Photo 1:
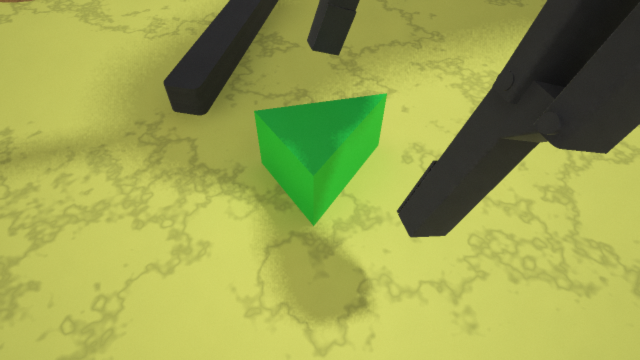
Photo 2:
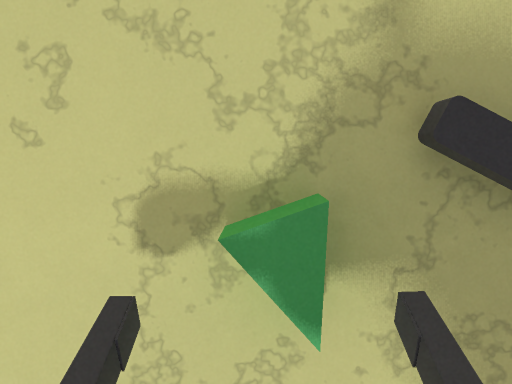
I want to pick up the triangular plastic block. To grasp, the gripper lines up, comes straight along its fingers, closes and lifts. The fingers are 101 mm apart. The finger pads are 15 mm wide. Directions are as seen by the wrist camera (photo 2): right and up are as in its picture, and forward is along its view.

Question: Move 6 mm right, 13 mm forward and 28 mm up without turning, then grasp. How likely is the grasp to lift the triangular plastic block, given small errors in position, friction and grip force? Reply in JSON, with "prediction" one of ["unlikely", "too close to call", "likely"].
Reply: {"prediction": "likely"}

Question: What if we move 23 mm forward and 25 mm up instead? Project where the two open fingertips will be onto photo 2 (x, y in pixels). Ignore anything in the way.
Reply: [152, 239] and [378, 235]

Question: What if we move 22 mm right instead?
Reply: [192, 310] and [451, 306]
